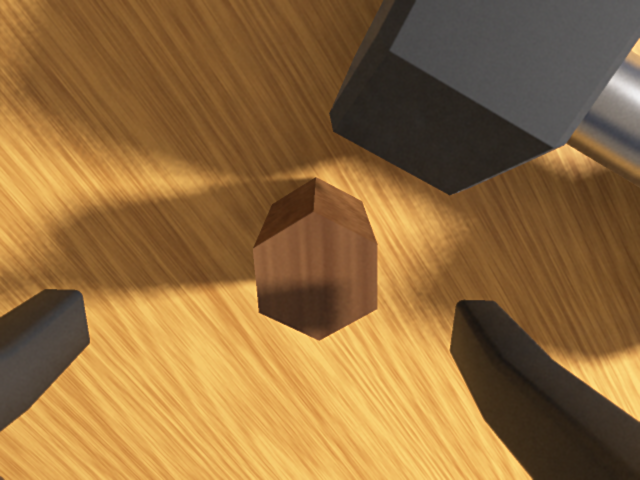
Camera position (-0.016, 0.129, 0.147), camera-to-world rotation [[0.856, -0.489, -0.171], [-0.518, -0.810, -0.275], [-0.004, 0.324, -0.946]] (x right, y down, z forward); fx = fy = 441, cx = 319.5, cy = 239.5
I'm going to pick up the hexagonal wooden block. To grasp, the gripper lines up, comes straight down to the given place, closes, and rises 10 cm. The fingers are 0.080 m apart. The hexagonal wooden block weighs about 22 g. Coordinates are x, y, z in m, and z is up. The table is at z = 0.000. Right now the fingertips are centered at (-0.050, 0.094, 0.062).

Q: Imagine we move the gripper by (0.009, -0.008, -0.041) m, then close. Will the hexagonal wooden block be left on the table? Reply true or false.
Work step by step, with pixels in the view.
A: Open fingertips: (192, 258) and (451, 265)
Their height above the table: 0.021 m
Way in: clear.
The fingers overlap it by 0.023 m from their tips.
Width at the pads: 0.031 m
Once gripped, the pads press on it head-on.
Weight: about 22 g
Center of mass: (317, 249), 0.005 m horizontally from the middle of where it's gripped
The pads can hold that.
Answer: false

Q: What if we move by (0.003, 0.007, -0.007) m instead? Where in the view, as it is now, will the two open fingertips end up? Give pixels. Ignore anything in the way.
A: (92, 273) and (444, 282)

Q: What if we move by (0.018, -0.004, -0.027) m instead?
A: (196, 250) and (492, 257)
